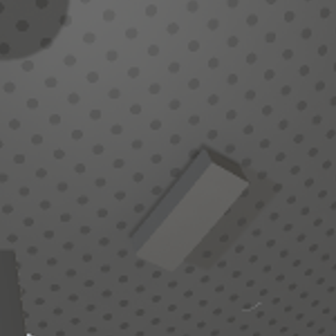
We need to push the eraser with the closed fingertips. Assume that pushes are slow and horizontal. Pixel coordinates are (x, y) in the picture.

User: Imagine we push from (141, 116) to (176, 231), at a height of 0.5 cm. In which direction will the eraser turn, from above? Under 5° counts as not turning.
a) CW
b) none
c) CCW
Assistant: c
